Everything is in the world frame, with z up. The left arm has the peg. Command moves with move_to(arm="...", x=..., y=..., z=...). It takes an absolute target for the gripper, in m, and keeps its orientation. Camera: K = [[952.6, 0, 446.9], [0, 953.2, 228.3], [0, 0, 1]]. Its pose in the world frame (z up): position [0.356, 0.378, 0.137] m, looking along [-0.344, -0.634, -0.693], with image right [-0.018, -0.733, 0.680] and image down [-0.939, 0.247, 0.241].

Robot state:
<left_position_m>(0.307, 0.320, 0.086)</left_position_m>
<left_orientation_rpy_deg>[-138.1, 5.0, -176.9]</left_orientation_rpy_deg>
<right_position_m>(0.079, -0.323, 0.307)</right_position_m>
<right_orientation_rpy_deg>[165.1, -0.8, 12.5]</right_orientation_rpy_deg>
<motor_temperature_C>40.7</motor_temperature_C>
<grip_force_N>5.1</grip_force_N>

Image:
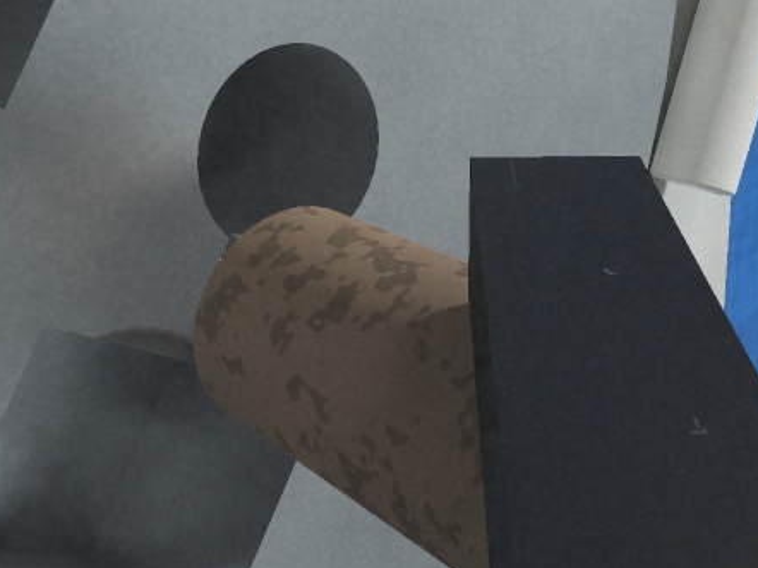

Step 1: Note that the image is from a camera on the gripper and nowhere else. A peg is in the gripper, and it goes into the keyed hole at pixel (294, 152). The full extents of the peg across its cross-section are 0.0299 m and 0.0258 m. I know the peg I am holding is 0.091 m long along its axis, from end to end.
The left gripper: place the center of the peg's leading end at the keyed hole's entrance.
move_to(arm="left", x=0.322, y=0.311, z=0.075)
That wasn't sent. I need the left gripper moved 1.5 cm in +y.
move_to(arm="left", x=0.307, y=0.335, z=0.086)
